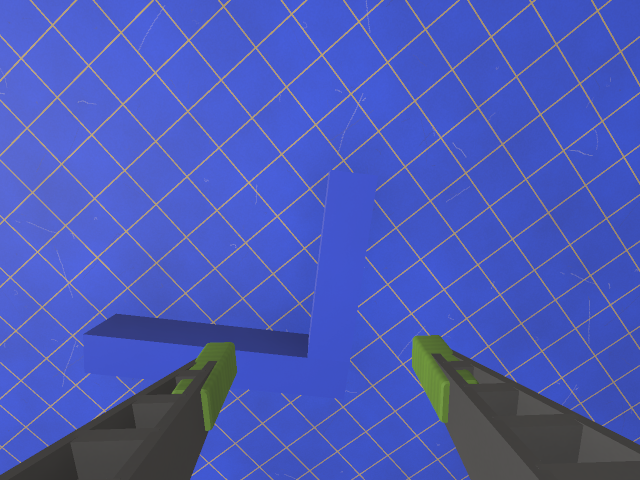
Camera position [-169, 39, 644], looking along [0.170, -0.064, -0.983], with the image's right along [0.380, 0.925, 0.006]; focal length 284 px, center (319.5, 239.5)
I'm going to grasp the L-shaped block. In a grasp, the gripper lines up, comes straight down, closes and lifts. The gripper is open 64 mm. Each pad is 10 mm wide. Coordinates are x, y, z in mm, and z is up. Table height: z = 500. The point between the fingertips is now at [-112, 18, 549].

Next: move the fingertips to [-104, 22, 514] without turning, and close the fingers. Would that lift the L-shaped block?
Yes.
